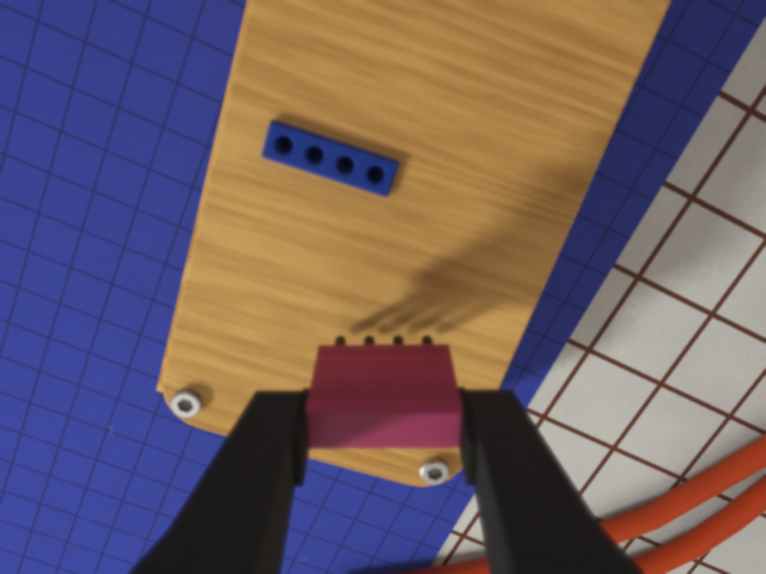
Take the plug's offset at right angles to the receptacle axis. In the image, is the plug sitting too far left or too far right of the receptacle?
Right

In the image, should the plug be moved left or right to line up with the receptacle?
Left

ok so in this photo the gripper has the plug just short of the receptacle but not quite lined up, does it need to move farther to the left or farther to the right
farther to the left

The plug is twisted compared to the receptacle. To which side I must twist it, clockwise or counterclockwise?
Clockwise

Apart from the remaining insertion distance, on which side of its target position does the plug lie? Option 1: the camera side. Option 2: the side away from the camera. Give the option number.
2

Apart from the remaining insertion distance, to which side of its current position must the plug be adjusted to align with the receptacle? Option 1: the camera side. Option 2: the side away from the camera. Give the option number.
1
